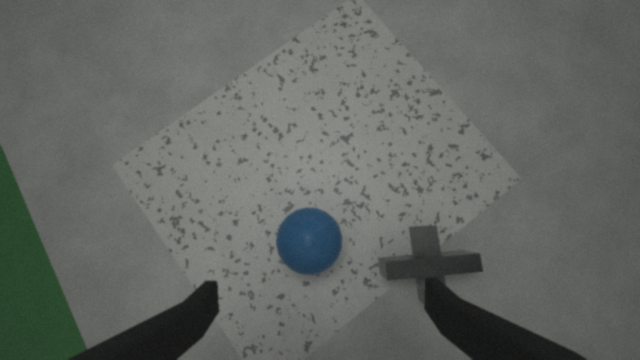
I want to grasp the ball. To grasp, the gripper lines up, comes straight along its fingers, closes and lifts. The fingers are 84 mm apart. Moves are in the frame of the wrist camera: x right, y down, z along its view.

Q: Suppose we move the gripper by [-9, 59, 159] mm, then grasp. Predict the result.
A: The fingers miss it, and close on air.
